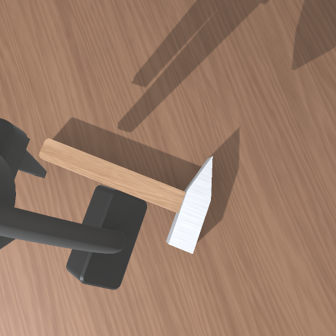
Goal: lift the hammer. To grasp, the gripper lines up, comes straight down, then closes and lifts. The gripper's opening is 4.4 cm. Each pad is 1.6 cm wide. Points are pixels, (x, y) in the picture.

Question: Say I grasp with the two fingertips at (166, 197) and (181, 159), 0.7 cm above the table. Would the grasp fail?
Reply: Yes
